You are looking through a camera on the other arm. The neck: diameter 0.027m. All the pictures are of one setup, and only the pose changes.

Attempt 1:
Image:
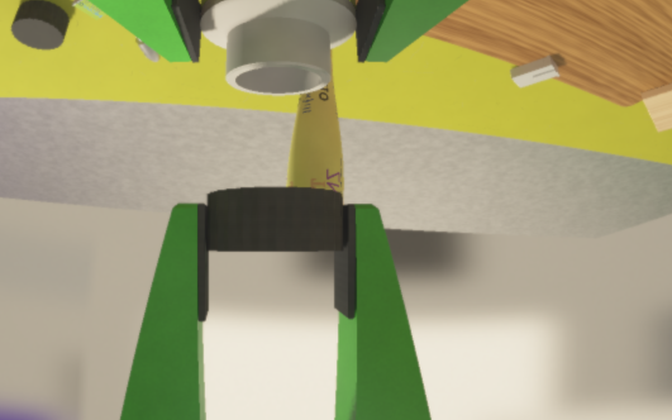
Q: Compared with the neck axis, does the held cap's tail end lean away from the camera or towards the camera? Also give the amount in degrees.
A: Towards, 3 deg
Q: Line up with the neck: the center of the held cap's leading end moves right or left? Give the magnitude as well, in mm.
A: Right, 1 mm
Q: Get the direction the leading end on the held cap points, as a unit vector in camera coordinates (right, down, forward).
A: [0.00, -0.99, 0.14]

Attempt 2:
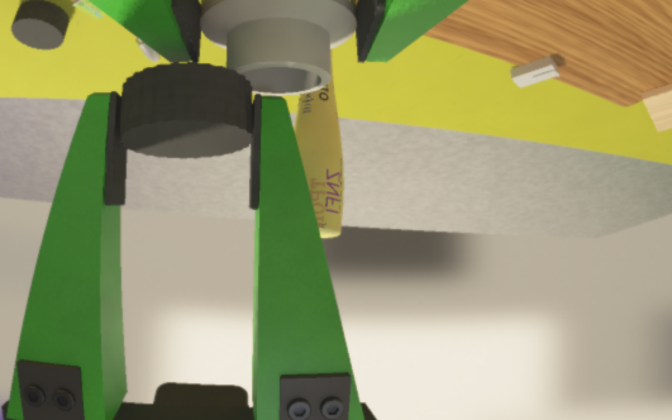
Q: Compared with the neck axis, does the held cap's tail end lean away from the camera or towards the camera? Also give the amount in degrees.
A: Towards, 6 deg
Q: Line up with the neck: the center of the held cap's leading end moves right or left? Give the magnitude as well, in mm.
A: Right, 23 mm
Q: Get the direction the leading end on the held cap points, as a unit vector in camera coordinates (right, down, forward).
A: [-0.05, -0.98, 0.18]

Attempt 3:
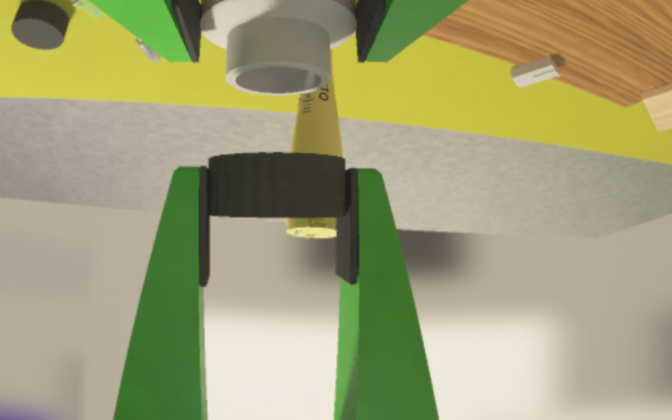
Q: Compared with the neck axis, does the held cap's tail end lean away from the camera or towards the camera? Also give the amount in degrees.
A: Away, 3 deg
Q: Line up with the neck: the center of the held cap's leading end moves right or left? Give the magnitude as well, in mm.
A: 0 mm
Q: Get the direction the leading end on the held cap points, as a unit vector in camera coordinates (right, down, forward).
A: [0.01, -1.00, 0.04]

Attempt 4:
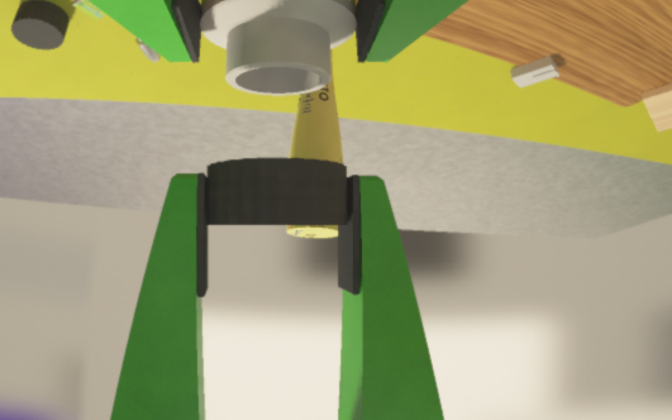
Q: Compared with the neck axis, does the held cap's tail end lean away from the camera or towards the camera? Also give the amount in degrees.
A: 0 deg
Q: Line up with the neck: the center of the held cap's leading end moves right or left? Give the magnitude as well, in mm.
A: 0 mm
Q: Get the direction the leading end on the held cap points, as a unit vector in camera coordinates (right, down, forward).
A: [0.00, -1.00, 0.09]

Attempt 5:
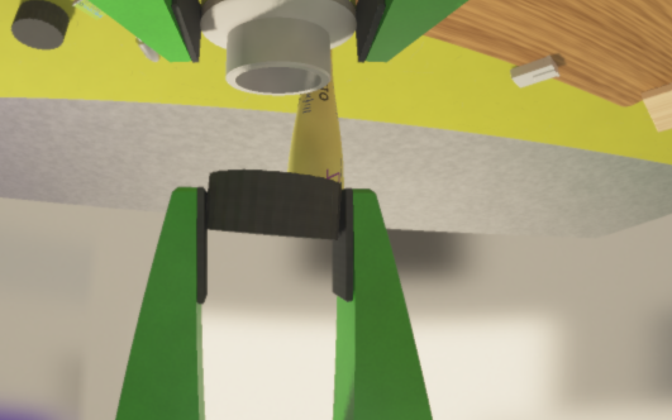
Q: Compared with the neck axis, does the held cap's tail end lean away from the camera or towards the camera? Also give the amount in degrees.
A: Towards, 2 deg
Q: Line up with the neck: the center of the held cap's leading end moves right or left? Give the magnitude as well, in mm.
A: Right, 1 mm
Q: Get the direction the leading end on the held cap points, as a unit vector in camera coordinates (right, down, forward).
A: [0.08, -0.99, 0.11]

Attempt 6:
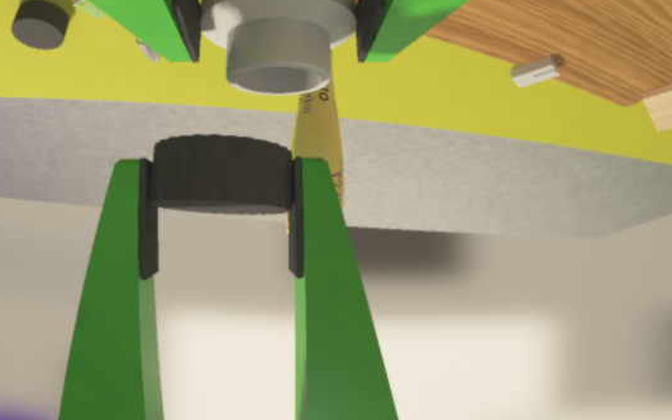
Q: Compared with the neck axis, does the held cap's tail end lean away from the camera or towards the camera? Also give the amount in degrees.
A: Towards, 3 deg
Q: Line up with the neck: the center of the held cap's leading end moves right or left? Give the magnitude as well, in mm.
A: Right, 14 mm
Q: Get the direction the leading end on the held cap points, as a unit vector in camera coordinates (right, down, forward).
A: [0.04, -0.99, 0.14]
